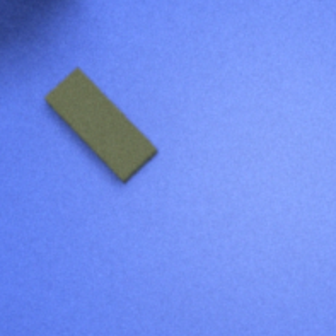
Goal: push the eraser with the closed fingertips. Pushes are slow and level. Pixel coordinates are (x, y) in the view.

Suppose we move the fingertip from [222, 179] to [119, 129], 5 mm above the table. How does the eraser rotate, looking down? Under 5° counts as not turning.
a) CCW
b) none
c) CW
b
